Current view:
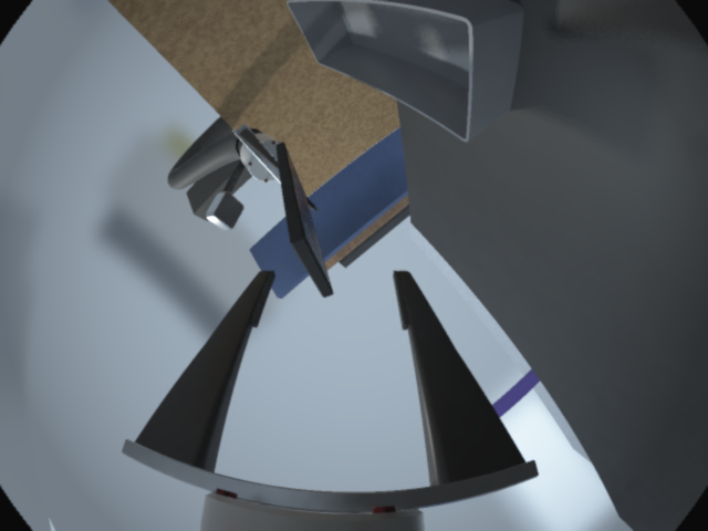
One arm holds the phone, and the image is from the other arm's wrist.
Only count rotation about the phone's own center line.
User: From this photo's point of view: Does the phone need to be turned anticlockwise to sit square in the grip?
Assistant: yes
